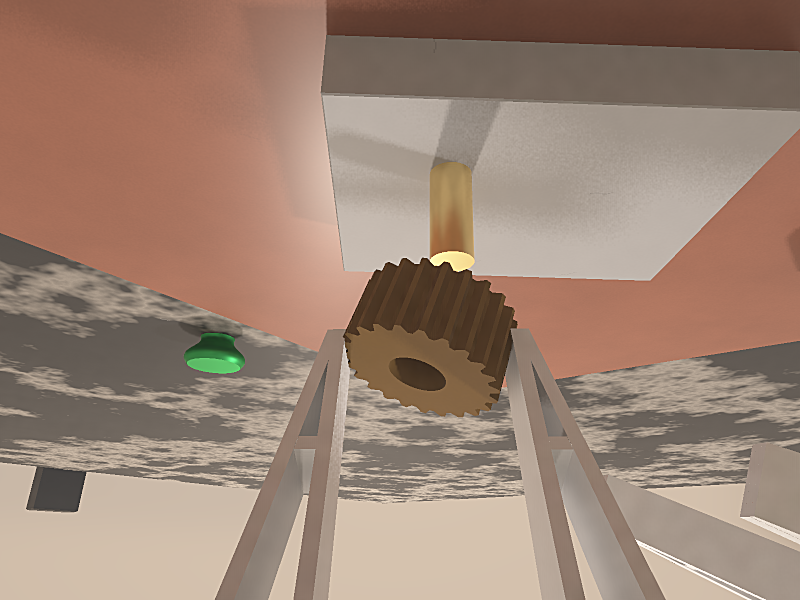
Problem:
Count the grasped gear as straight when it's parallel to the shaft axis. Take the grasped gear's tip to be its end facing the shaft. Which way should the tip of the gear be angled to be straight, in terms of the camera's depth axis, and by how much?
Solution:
Toward the camera, 13°
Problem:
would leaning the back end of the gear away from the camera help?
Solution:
yes
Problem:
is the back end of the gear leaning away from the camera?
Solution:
no
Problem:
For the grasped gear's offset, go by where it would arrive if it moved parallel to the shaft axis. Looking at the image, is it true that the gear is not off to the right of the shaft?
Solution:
Yes
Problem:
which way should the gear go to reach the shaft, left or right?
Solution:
right
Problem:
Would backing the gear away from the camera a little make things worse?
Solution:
No
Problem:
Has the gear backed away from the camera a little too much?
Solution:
No
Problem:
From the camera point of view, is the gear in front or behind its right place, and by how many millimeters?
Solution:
In front, 6.6 mm
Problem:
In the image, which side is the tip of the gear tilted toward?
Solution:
Right
